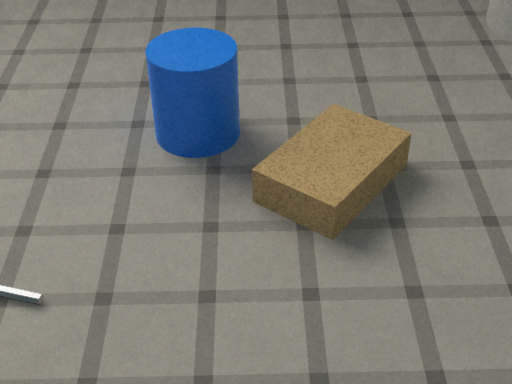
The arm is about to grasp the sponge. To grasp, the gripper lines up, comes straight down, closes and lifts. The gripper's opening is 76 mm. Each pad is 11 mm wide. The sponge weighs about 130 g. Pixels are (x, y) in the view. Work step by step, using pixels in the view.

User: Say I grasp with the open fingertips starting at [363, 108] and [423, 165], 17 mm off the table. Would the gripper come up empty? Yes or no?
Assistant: Way in: clear.
The fingers overlap it by 10 mm from their tips.
They only catch its edge, so the first finger pushes it aside.
Answer: Yes
